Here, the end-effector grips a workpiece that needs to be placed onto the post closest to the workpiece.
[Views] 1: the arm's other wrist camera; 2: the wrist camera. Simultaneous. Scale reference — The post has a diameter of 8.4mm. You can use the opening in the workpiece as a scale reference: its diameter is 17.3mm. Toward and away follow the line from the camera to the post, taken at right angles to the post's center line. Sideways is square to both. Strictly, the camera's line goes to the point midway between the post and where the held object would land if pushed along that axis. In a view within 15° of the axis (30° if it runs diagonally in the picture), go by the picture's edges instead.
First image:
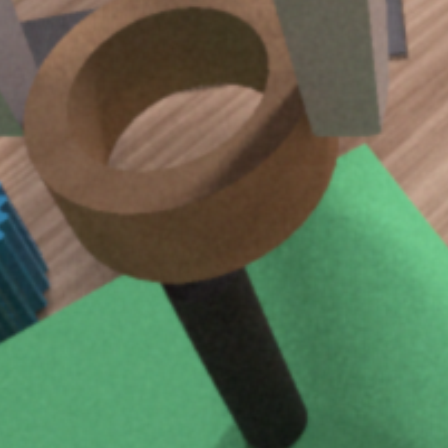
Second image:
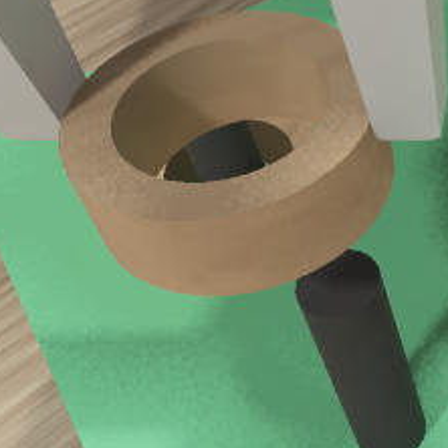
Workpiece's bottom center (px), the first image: (198, 160)
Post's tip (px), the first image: (198, 265)
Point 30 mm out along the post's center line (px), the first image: (101, 41)
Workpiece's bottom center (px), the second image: (251, 183)
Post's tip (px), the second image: (338, 282)
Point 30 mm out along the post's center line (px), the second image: (260, 67)
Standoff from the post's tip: 16 mm
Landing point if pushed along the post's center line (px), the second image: (293, 283)
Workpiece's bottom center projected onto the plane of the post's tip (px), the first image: (241, 265)
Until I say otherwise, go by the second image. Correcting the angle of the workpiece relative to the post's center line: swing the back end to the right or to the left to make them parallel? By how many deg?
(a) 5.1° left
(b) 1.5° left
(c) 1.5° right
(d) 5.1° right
b
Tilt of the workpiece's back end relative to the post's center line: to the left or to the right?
Right
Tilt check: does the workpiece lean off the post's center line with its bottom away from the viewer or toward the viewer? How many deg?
1.4° toward
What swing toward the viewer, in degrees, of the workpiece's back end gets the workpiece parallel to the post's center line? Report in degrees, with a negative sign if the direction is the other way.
1.4
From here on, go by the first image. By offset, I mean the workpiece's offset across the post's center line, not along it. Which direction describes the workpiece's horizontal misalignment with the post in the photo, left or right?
Right
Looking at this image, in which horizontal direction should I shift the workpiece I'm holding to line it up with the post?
To the left.
